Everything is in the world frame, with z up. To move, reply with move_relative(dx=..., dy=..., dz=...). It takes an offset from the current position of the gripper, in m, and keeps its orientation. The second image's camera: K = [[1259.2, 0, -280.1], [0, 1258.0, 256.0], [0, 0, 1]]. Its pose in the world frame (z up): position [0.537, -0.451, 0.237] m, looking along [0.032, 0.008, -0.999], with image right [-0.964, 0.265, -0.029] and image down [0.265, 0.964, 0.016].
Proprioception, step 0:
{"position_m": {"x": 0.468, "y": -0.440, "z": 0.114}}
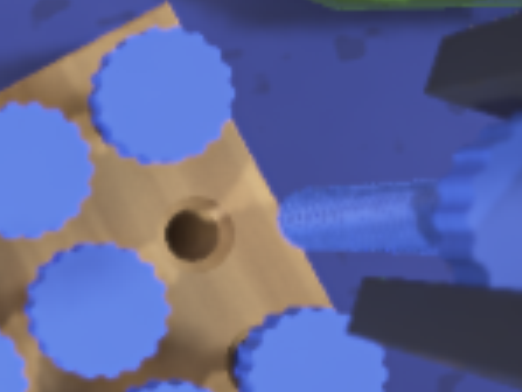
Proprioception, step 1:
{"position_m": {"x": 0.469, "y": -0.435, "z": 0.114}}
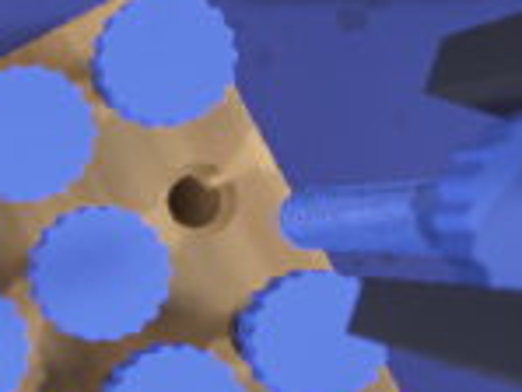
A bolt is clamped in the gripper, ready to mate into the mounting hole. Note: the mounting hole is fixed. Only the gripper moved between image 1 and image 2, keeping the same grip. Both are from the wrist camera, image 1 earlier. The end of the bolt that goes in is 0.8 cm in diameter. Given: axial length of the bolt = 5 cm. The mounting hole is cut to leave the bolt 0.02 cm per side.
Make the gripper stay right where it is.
move_relative(dx=0.000, dy=0.000, dz=0.000)
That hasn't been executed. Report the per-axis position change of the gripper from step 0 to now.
{"x": 0.001, "y": 0.005, "z": 0.000}
